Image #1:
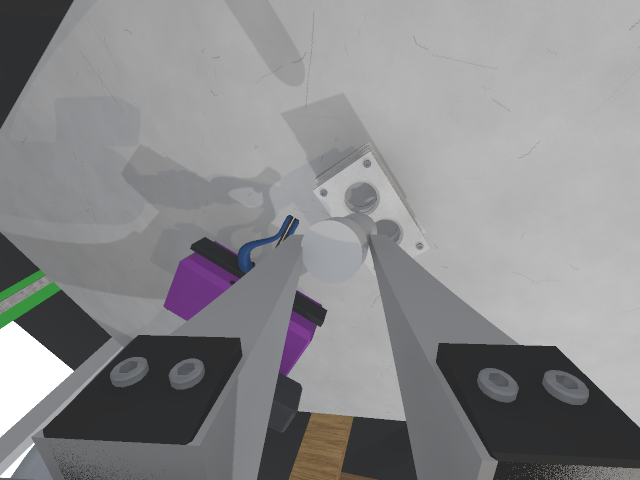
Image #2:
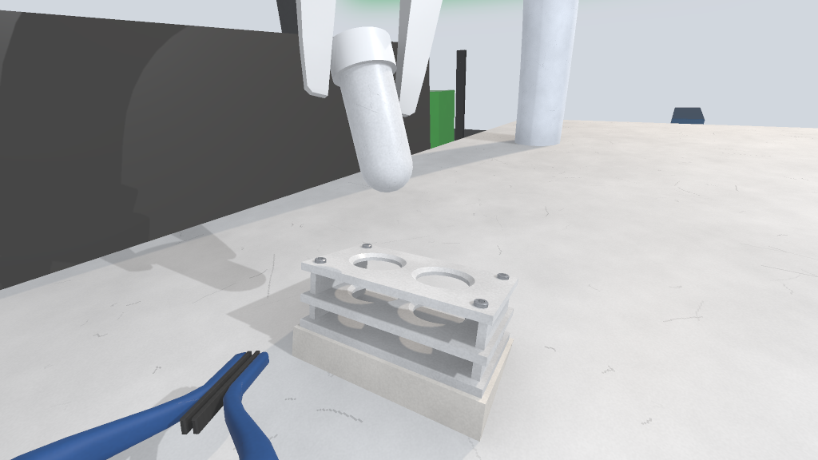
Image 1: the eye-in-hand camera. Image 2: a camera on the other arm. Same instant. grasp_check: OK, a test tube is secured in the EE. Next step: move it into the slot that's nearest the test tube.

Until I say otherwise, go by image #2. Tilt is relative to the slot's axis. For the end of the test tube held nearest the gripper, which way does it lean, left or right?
left
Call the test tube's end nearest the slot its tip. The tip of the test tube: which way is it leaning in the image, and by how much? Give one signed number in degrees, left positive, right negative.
-17°
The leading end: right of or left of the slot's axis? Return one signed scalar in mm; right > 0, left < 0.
4
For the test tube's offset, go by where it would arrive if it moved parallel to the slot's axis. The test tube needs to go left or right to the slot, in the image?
Left
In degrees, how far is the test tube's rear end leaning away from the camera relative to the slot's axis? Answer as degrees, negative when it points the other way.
7
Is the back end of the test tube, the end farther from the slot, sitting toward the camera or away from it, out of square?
Away from it
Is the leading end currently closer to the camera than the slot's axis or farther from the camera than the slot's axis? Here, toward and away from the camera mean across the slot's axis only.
Closer
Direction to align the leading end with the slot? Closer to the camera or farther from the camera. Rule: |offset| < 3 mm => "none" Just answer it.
Farther
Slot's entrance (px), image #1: [360, 198]
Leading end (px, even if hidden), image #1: [361, 229]
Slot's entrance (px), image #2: [377, 260]
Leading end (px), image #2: [392, 191]
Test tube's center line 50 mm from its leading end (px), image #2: [363, 66]
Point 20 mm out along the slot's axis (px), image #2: [380, 216]
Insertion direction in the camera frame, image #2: [-0.08, 0.98, 0.20]
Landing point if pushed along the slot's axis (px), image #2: [387, 266]
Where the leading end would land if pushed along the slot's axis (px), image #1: [361, 210]
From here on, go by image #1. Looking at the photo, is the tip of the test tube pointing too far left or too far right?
It's pointing too far right.
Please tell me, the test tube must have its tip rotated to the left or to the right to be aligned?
To the left.
